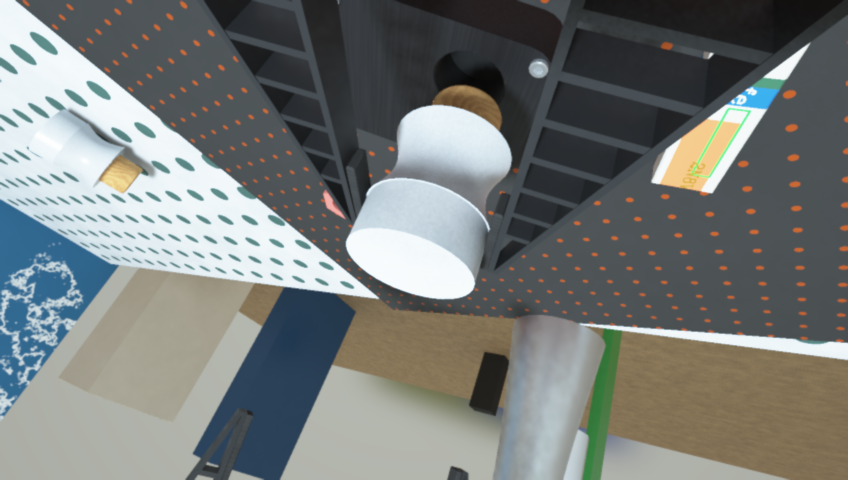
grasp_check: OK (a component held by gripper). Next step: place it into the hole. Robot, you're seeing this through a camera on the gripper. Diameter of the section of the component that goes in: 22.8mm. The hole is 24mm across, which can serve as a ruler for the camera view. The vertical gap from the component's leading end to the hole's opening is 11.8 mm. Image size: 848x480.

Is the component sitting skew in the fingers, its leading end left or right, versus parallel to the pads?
left
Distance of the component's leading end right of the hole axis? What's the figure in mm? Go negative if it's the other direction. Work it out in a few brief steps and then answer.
Leading end at [467, 112], hole at [468, 83]
Gap along the axis ≈ 11.8 mm
Pushed straight in, it lands at [477, 88]
Its miss has a component of 10.3 px right
Scale that way ≈ 3.03 px/mm
Offset = 10.3 / 3.03 = 3.4 mm
Final answer: +3.4
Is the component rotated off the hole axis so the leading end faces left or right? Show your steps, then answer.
Leading end at [467, 112]
50 mm back along its center line: [418, 243]
If it were straight, that would be at [412, 241]
The difference has a component of 5.5 px right
At about 3.73 px/mm, that's 5.5 / 3.73 = 1.5 mm
Its rear end leans asin(1.5 / 50) = 2° that way, so its leading end points left
Final answer: left
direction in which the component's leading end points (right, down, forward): [0.31, -0.83, 0.47]
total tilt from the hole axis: 2 degrees
